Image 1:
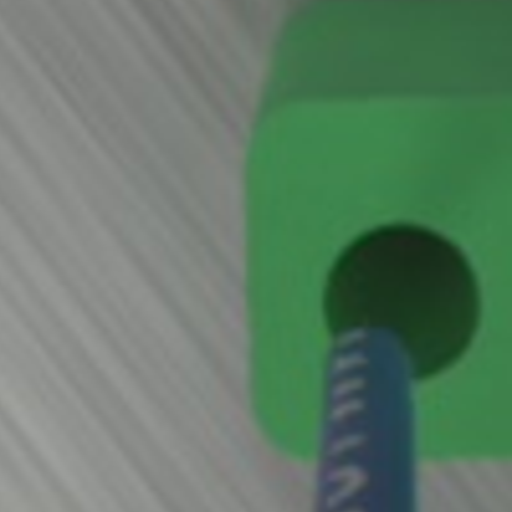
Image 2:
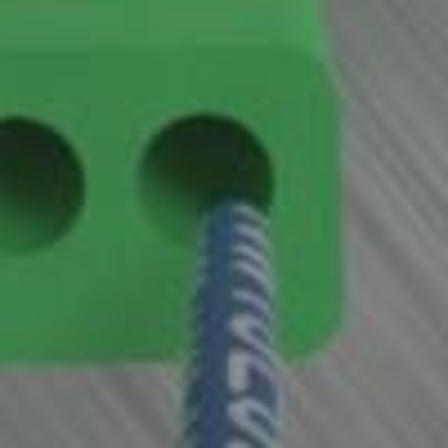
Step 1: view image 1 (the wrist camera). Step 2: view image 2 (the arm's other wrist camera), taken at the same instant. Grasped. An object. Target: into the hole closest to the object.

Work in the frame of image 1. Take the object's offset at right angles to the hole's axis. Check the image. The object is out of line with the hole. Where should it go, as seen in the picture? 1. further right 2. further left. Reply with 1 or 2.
1
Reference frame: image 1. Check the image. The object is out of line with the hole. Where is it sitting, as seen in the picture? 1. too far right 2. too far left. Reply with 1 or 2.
2
